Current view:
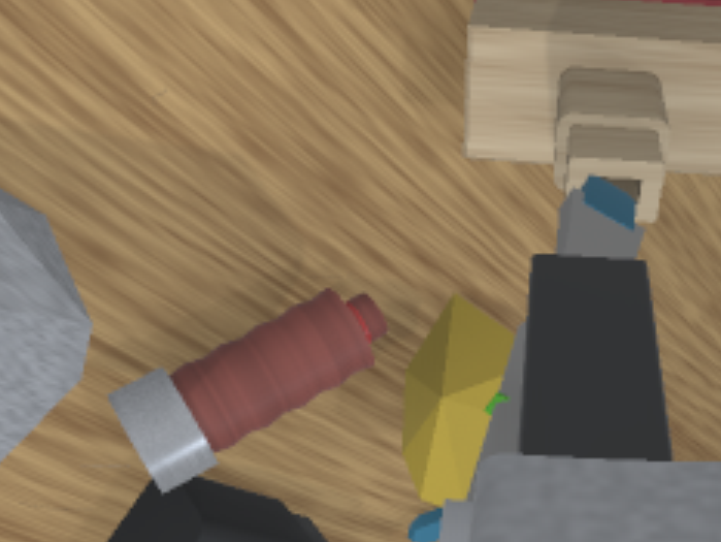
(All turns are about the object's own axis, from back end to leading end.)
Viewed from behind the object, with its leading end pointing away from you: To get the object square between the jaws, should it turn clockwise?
no
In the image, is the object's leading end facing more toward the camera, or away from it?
away
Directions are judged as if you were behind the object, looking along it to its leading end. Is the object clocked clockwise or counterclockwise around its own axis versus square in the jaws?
clockwise
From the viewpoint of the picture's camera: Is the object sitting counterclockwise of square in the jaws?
no
